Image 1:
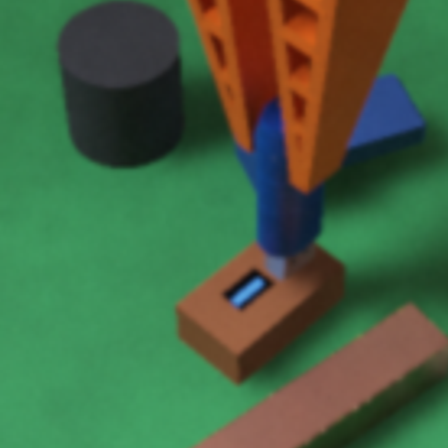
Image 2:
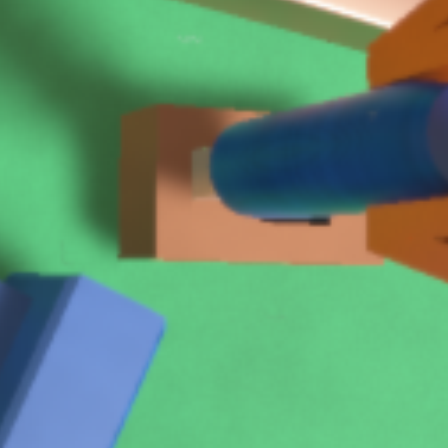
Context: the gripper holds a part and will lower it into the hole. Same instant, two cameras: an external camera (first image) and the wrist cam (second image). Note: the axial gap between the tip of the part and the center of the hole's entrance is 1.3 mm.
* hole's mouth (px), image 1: (248, 289)
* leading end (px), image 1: (289, 262)
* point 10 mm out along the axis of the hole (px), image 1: (247, 261)
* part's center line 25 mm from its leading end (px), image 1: (290, 190)
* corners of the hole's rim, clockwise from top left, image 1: (219, 294), (254, 266), (276, 283), (241, 312)
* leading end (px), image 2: (227, 176)
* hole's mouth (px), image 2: (296, 198)
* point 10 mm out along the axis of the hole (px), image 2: (337, 194)
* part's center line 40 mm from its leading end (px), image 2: (415, 148)
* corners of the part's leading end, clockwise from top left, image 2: (191, 150), (262, 155), (261, 202), (190, 198)
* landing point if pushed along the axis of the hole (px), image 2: (222, 177)
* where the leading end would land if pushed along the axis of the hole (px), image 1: (289, 266)
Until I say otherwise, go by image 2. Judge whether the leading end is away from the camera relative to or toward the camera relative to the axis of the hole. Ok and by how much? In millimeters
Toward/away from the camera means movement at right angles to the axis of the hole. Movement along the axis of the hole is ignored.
toward, 10.7 mm
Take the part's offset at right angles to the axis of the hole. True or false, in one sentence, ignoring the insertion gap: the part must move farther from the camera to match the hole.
True, it must move farther from the camera.
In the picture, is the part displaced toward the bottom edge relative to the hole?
No
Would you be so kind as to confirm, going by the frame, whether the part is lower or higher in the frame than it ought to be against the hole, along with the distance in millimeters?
Higher, 3.9 mm
